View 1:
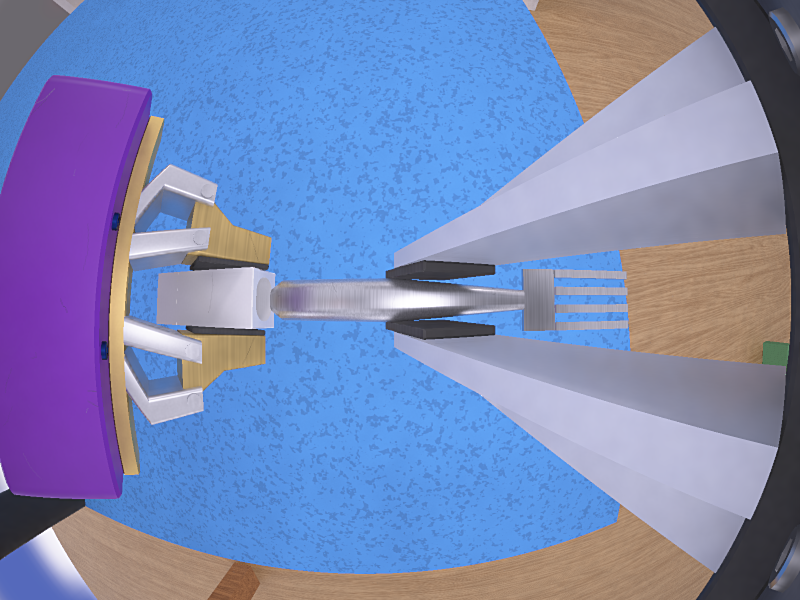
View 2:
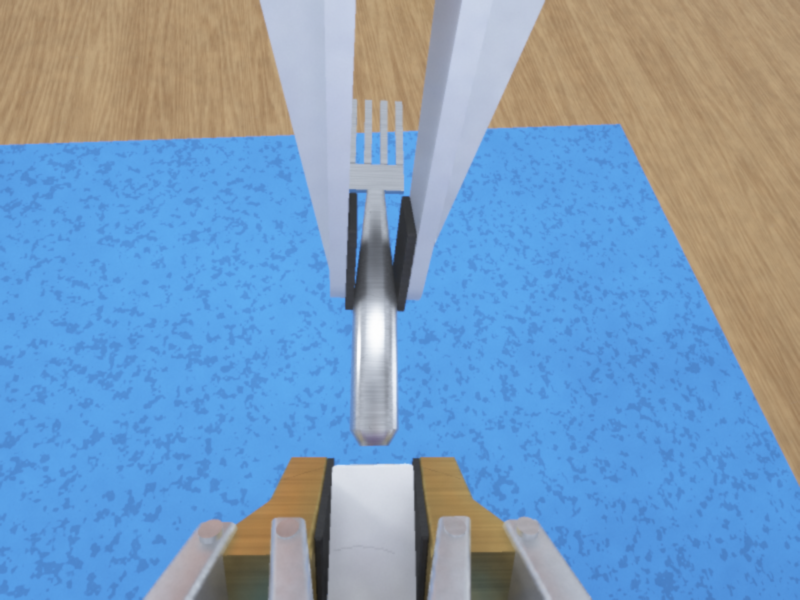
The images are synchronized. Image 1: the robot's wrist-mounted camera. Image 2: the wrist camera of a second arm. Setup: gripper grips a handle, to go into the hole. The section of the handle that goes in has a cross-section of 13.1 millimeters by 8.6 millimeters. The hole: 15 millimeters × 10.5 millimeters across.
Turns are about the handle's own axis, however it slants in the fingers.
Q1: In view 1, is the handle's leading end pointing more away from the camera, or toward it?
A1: Away
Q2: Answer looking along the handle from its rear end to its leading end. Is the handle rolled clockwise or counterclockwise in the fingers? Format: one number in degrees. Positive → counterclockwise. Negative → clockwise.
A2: -3
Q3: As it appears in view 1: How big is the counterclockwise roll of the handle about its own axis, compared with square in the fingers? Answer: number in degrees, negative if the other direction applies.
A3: -3
